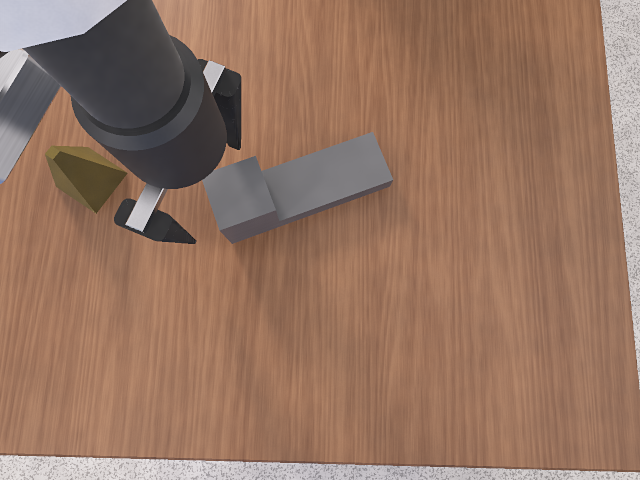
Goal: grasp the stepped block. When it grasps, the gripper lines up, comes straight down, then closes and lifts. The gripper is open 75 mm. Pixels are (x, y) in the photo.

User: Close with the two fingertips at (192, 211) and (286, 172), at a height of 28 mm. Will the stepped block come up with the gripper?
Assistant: Yes
